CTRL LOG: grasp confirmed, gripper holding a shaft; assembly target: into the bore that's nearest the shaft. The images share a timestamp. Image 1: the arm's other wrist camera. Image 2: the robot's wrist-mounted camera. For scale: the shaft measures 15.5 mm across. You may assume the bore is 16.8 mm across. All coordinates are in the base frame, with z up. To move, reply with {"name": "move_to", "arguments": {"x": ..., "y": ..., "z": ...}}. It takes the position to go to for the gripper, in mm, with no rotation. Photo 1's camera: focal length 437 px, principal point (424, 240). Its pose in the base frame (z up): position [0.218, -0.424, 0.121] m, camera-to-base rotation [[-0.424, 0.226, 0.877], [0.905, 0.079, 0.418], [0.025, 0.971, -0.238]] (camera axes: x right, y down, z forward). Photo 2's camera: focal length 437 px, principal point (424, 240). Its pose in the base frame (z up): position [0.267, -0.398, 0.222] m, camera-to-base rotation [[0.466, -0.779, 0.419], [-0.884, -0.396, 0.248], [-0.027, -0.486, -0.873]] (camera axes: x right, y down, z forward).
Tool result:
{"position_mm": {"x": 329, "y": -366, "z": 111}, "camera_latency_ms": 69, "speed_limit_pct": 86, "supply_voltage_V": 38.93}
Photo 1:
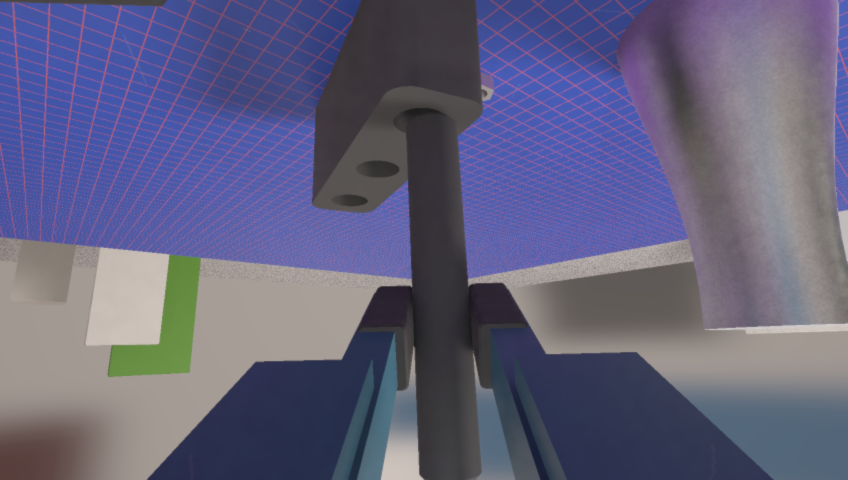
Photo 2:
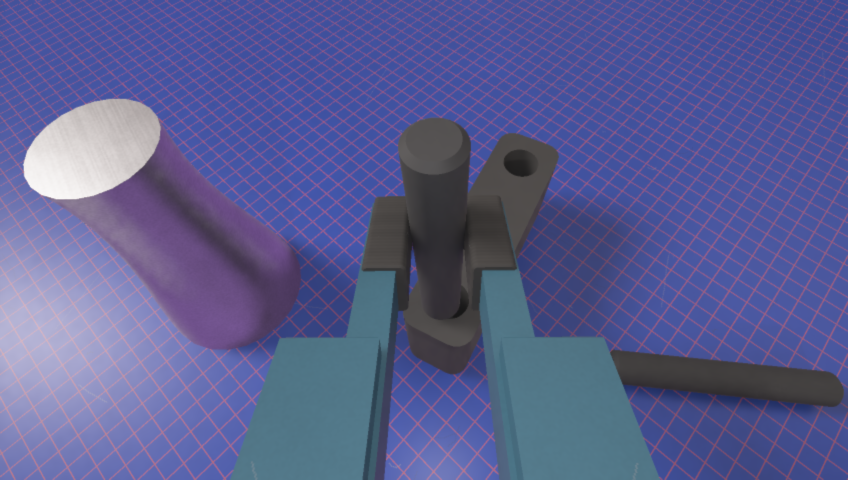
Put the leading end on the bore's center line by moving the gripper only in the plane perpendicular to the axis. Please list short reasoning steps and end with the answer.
Now at {"x": 329, "y": -366, "z": 111}
Move by {"x": 3, "y": -2, "z": 0}
x: 329 + 3 = 332
y: -366 - 2 = -368
z: 111 + 0 = 111
=> {"name": "move_to", "arguments": {"x": 332, "y": -368, "z": 111}}
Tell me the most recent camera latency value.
69 ms
